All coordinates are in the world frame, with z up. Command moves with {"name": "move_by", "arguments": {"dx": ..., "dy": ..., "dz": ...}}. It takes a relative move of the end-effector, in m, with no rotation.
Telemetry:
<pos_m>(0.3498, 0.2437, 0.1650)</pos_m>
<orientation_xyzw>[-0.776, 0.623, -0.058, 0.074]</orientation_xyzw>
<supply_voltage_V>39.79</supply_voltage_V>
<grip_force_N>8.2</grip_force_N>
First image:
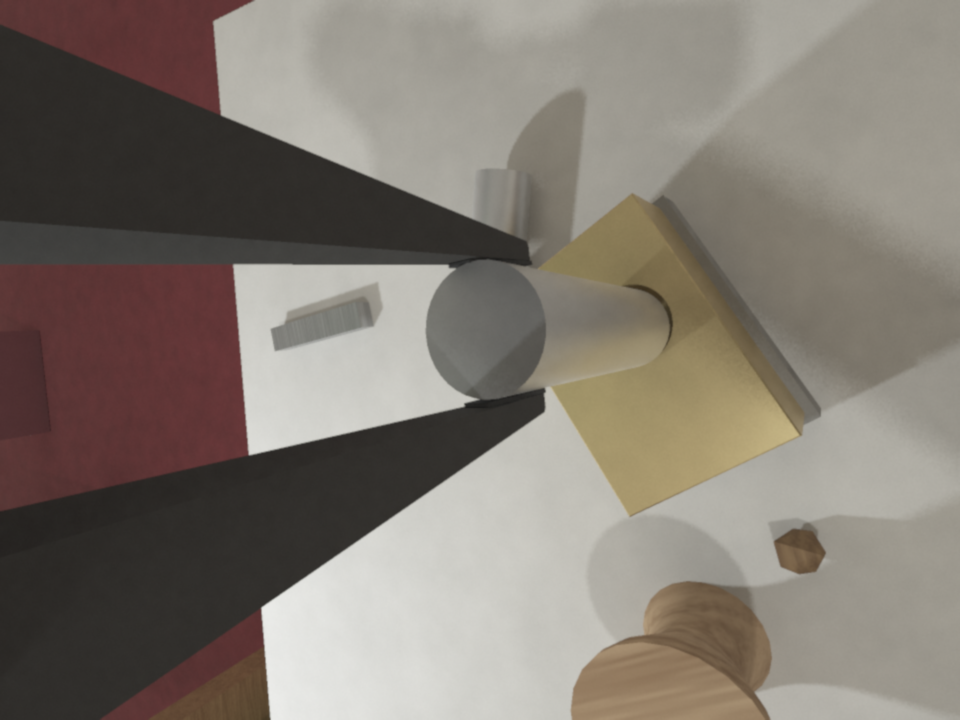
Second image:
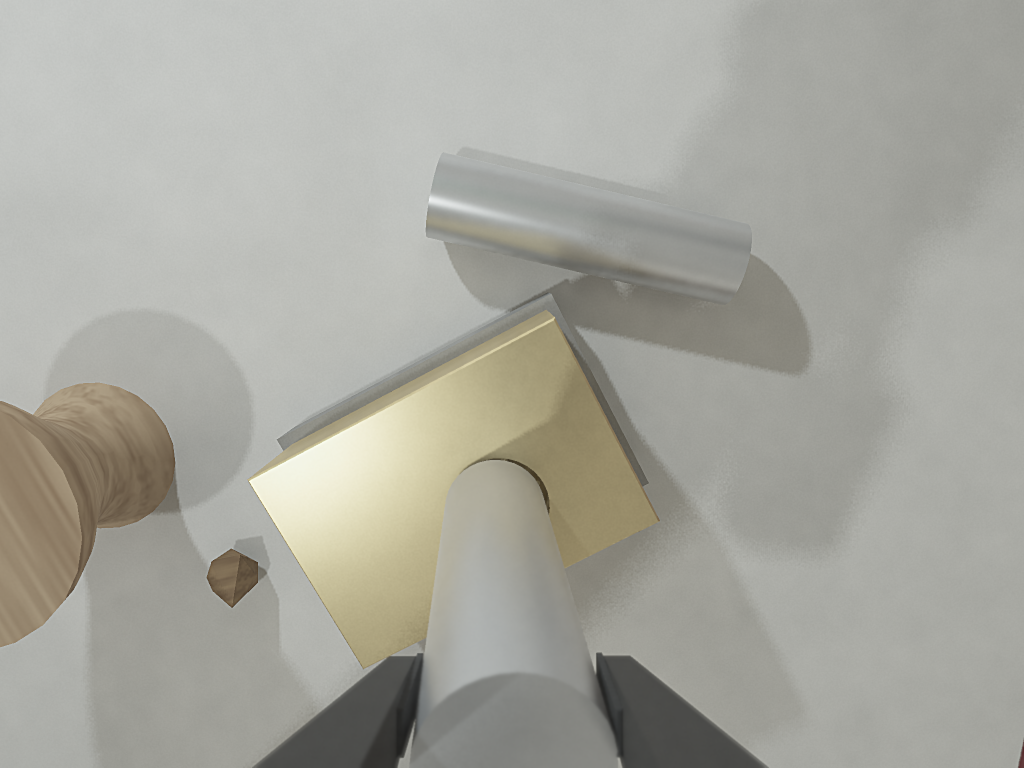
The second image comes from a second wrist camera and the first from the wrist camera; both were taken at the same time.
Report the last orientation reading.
[-0.776, 0.623, -0.058, 0.074]
